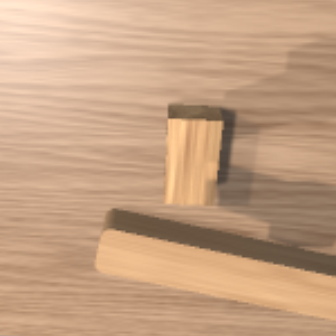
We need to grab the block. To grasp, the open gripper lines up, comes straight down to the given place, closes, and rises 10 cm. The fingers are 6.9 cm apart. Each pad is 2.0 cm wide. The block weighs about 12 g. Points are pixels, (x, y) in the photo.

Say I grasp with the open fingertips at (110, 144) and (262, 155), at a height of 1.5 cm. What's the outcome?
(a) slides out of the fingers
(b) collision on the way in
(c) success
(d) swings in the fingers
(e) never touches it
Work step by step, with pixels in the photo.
Way in: clear.
The fingers overlap it by 0.6 cm from their tips.
Width at the pads: 2.3 cm
Once gripped, the pads press on it head-on.
Weight: about 12 g
Center of mass: (191, 155), 0.4 cm horizontally from the middle of where it's gripped
The pads can hold that.
Answer: c
